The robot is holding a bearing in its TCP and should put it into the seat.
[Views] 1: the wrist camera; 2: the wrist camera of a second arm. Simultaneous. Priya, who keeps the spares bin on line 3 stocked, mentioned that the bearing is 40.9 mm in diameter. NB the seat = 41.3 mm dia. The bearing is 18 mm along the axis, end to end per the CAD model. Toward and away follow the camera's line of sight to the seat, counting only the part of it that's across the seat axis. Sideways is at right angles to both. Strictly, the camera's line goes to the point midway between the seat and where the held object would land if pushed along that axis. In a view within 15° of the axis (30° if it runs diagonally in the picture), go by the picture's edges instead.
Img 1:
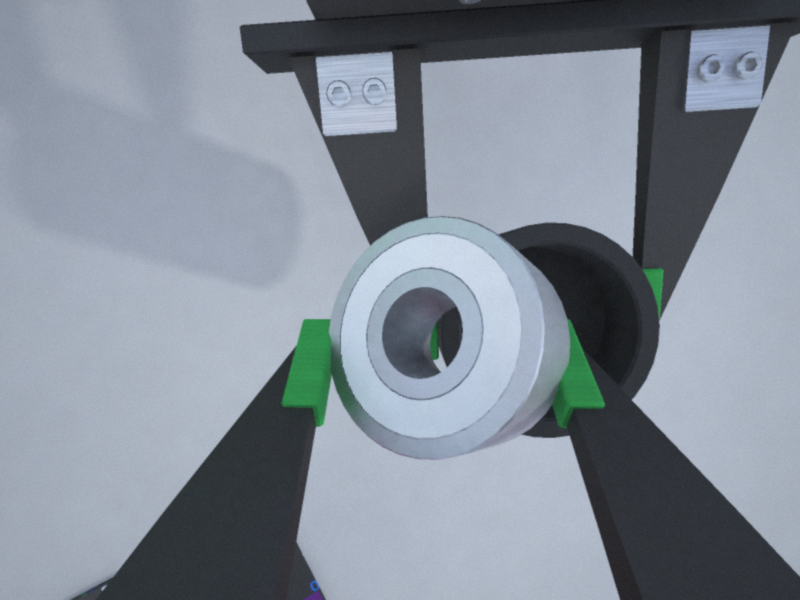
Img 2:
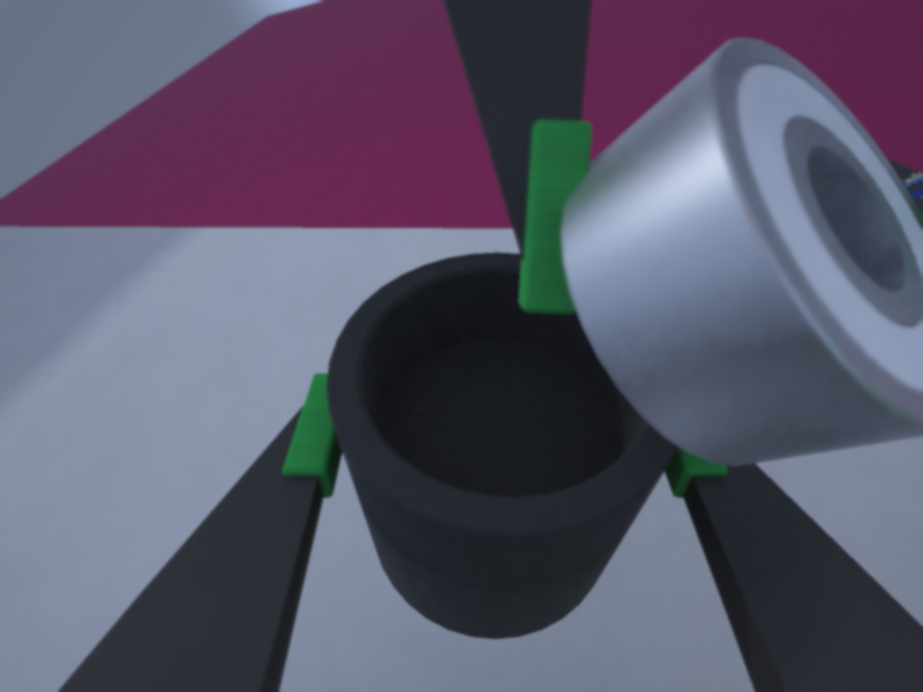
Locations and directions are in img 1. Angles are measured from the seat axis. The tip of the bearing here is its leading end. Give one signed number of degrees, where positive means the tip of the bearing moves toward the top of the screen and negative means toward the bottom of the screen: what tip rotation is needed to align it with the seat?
14
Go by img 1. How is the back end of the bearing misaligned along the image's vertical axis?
Tilted up
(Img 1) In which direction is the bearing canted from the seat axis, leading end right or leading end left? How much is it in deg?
Right, 31 degrees
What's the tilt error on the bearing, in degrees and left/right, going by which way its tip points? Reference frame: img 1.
31° right
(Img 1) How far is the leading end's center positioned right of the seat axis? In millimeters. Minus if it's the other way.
-22.0
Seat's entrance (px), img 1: [550, 332]
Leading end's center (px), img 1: [464, 342]
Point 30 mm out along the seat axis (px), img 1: [609, 361]
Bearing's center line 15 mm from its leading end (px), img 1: [429, 334]
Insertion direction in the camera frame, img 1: [0.01, -0.08, 1.00]
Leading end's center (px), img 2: [691, 296]
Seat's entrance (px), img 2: [504, 360]
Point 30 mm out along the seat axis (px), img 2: [523, 169]
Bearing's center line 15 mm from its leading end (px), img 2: [822, 233]
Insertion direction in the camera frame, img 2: [0.00, 0.66, 0.75]
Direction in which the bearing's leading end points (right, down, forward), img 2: [-0.50, 0.34, 0.80]
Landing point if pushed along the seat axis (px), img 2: [658, 368]
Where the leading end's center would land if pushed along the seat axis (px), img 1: [456, 331]
